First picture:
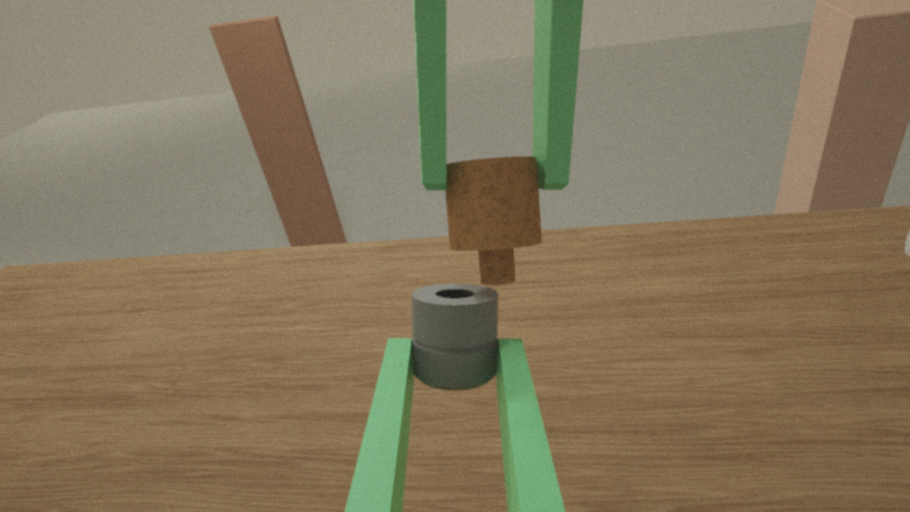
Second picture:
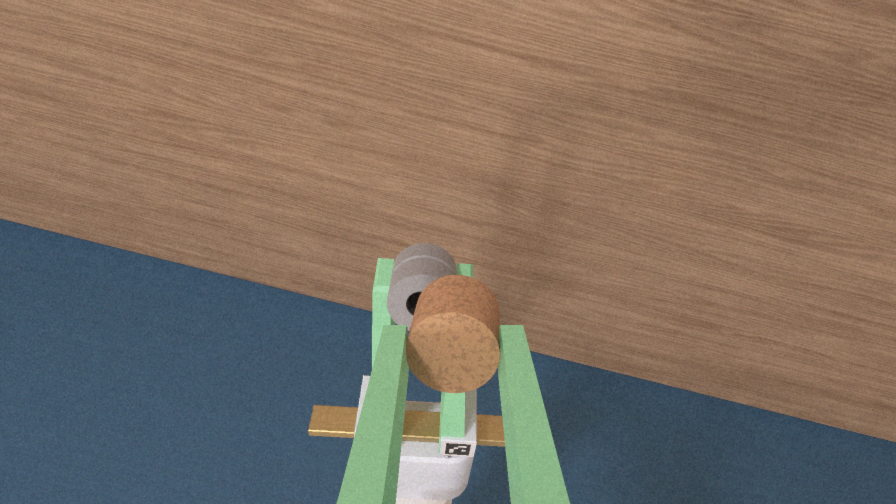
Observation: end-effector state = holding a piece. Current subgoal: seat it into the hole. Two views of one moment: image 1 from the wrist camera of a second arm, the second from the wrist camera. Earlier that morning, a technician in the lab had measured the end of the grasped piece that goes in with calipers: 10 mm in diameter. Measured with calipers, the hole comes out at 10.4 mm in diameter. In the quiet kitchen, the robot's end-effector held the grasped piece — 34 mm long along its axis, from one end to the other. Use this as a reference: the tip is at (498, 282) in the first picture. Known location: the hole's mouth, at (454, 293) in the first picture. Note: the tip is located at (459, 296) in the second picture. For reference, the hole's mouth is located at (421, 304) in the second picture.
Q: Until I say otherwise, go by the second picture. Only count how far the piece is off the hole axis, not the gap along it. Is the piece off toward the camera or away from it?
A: toward
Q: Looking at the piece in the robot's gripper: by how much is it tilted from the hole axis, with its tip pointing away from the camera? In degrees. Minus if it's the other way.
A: 6
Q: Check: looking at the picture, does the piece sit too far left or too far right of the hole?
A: Too far right
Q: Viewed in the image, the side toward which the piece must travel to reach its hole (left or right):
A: Left
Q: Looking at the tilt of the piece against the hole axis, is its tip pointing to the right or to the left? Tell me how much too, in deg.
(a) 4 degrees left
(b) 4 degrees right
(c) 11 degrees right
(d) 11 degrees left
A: b
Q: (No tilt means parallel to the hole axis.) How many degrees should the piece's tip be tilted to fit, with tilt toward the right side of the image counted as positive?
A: -4°
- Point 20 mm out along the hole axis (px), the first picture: (454, 221)
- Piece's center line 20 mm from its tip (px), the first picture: (493, 212)
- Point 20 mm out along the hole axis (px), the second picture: (418, 341)
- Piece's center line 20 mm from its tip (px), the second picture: (455, 327)
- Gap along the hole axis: 2 mm
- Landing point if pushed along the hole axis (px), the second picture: (459, 293)
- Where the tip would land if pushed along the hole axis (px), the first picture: (498, 288)
